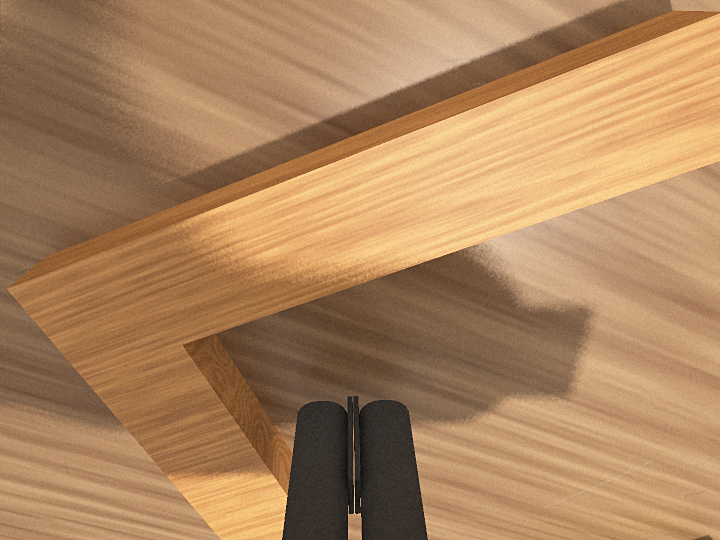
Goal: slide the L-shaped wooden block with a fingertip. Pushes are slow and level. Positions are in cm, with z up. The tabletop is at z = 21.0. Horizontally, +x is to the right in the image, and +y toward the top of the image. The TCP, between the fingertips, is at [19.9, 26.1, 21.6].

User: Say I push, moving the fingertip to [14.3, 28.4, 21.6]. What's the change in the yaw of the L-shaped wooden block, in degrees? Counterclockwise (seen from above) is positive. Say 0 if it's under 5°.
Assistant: -30
